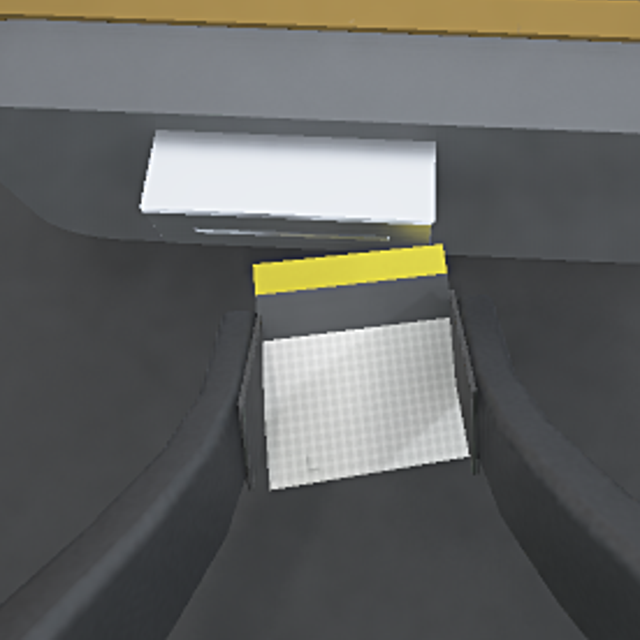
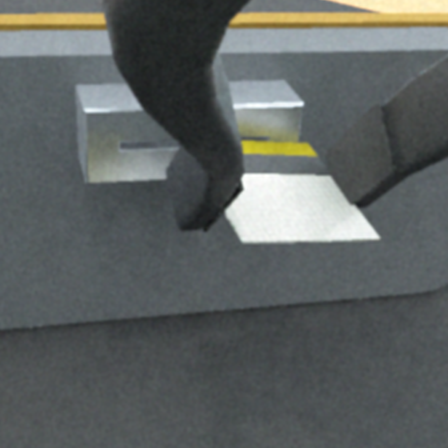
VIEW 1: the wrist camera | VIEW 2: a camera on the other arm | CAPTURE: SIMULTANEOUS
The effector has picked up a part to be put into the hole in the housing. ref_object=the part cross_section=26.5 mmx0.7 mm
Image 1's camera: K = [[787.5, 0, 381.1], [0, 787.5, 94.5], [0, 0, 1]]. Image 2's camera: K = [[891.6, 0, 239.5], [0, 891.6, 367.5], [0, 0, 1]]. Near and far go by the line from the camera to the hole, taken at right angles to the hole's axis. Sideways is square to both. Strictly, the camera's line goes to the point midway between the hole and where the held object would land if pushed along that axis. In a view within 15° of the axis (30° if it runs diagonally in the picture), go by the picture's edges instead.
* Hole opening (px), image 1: (291, 234)
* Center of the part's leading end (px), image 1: (350, 254)
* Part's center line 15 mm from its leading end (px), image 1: (362, 368)
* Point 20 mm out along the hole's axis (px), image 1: (275, 382)
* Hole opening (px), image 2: (195, 143)
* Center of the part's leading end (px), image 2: (246, 142)
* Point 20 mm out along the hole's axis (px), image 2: (222, 193)
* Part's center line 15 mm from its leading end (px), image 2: (281, 193)
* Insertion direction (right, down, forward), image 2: [-0.26, -0.59, 0.76]
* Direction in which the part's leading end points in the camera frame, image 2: [-0.40, -0.72, 0.57]
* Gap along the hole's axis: 2.9 mm
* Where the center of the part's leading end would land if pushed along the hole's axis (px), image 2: (241, 136)
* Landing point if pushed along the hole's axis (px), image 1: (351, 234)
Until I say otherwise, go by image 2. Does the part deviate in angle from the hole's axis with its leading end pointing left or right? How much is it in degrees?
2° left
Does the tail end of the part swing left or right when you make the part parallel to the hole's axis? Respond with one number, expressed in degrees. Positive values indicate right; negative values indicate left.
-2
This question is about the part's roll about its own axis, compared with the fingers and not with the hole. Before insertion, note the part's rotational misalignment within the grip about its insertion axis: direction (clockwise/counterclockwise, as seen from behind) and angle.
Clockwise, 11°
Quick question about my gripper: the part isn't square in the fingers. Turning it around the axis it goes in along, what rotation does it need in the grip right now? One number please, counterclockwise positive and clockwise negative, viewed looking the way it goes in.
11°
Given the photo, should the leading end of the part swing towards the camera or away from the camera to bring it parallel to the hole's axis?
Away
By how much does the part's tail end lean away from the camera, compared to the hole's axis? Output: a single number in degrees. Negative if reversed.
15
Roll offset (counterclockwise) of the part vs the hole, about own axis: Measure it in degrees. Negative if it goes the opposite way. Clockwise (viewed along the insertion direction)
-11
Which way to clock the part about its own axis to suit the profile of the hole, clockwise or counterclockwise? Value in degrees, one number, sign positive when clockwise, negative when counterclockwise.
-11
